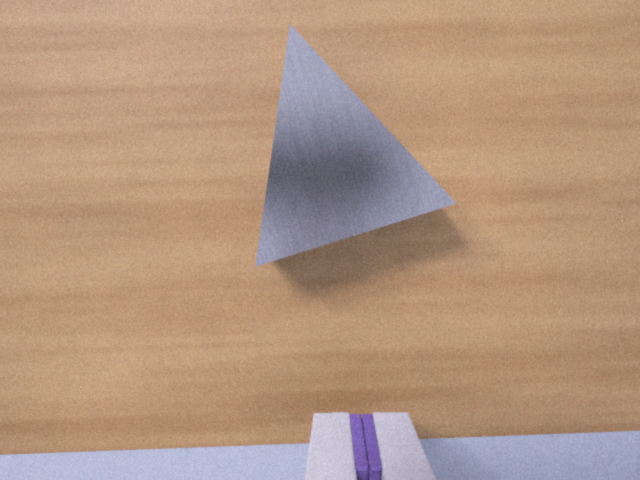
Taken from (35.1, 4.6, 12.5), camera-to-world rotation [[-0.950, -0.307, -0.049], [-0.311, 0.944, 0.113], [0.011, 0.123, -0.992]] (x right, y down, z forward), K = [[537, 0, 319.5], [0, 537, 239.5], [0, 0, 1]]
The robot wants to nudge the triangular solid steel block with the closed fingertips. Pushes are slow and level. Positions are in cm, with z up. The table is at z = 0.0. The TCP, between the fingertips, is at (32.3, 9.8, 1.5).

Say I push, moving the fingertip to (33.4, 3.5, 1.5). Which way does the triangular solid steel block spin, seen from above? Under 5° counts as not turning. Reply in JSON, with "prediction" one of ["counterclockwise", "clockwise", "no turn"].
{"prediction": "counterclockwise"}
